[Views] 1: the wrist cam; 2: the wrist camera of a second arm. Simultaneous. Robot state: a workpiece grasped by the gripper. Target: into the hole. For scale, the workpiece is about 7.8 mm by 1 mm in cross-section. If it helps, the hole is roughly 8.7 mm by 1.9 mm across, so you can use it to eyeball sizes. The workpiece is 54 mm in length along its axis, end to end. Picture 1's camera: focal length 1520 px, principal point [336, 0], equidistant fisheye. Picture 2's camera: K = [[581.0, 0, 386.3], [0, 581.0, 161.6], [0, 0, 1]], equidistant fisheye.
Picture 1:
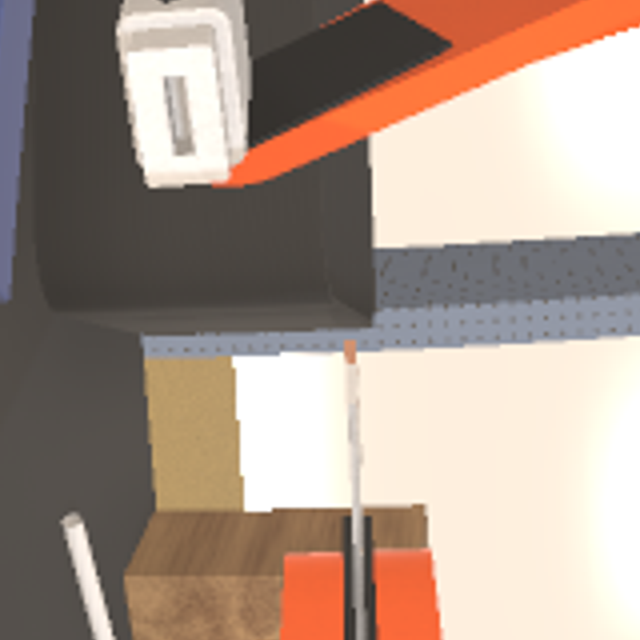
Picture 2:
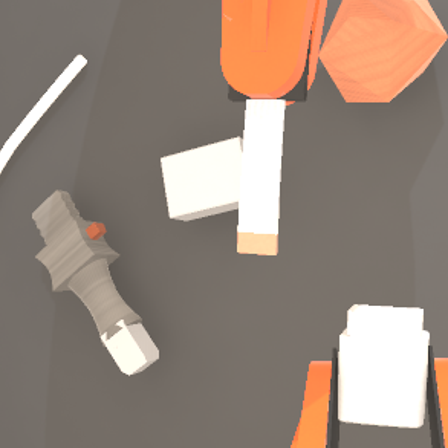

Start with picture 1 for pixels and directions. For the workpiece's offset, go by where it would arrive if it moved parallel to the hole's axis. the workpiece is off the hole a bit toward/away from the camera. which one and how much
away, 21.5 mm

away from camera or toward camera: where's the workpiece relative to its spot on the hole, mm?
away from camera, 21.5 mm
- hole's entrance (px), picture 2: [386, 310]

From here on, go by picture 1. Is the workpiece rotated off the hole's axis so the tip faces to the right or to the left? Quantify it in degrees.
right, 1°

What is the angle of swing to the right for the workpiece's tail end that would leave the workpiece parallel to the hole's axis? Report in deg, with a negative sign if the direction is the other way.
1
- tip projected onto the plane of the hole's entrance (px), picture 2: [255, 313]

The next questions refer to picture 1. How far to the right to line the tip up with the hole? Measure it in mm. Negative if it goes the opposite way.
-17.8

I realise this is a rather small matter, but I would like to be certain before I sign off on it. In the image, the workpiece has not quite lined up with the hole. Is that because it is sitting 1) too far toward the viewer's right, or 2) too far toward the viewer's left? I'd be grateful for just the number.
1
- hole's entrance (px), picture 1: [178, 118]
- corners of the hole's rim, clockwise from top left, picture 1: [162, 79], [182, 78], [193, 155], [174, 157]
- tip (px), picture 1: [351, 370]
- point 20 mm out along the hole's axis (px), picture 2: [391, 215]
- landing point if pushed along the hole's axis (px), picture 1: [348, 303]
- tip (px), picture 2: [256, 253]
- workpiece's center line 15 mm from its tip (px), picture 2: [260, 175]
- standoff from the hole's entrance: 11.6 mm
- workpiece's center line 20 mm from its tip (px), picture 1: [356, 507]
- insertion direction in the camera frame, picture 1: [-0.02, -0.40, 0.92]
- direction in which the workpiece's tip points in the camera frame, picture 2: [-0.05, 1.00, -0.08]

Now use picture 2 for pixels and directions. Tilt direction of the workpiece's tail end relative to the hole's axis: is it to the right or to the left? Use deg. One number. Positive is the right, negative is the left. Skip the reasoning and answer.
0

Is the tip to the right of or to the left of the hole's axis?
left

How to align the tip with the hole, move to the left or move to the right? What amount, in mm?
right, 26.2 mm
